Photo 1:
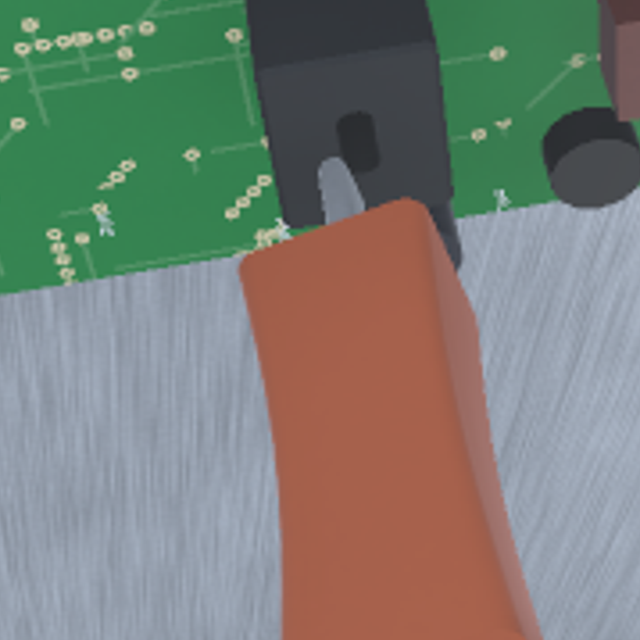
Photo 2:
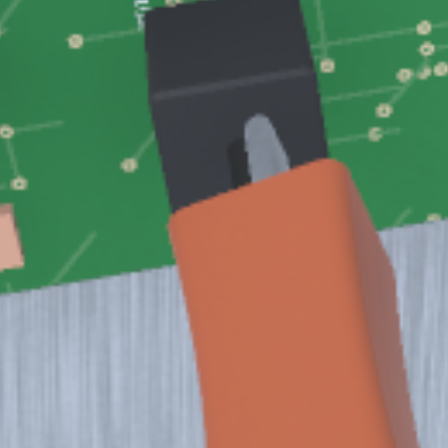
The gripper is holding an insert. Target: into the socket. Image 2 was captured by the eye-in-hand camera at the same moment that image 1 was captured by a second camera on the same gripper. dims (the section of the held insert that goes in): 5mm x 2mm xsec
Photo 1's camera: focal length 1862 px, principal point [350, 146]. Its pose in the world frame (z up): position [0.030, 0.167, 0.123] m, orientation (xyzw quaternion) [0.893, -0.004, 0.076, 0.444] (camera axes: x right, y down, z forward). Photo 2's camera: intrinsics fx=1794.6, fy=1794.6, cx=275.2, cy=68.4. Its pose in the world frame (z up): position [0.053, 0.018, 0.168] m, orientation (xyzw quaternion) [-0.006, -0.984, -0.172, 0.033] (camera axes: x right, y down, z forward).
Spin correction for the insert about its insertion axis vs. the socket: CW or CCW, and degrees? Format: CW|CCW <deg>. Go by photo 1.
CW 13
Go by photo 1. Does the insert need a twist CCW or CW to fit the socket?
It needs a 13° twist CW.
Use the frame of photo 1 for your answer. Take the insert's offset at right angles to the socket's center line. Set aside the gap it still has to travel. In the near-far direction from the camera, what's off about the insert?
It's too far from the camera.
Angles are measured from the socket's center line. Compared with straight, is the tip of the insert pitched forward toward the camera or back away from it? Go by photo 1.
The tip is pitched back away from the camera.
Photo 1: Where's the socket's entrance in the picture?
[358, 143]
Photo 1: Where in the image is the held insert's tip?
[340, 181]
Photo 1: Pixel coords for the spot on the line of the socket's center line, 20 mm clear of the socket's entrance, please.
[400, 373]
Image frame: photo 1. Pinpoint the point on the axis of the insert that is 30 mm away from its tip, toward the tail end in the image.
[397, 513]
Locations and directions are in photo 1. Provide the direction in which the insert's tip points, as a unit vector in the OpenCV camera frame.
[-0.11, -0.59, 0.80]
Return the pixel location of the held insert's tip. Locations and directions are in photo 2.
[264, 137]
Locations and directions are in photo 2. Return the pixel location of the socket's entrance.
[247, 171]
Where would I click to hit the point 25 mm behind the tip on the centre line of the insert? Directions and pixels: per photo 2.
[307, 396]
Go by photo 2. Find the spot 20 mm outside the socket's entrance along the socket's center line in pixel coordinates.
[272, 344]
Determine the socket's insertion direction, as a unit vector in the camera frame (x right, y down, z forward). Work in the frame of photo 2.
[-0.09, -0.49, 0.87]
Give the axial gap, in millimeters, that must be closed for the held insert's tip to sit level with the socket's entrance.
0.4 mm
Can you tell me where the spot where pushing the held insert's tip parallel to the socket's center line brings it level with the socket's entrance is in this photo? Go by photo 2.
[264, 134]
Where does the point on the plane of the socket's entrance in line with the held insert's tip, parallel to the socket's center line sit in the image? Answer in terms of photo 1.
[339, 177]
